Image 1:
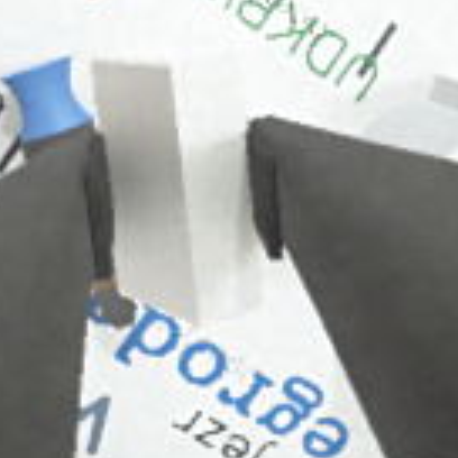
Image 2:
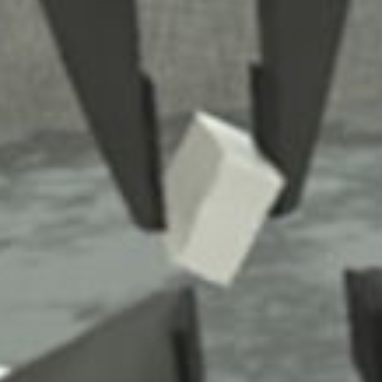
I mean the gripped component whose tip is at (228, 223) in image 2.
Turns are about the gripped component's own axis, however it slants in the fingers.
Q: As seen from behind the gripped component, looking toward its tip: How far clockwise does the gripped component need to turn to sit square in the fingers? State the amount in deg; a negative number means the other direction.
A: 32

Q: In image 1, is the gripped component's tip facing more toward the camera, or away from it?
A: away

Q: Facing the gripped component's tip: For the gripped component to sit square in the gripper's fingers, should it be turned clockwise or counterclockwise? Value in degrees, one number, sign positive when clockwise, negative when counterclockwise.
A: -32

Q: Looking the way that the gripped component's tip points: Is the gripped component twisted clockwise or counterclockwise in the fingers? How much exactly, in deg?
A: counterclockwise, 32°

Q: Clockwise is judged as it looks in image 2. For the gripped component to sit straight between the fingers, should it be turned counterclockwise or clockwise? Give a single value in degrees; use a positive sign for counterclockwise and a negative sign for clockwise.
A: 32
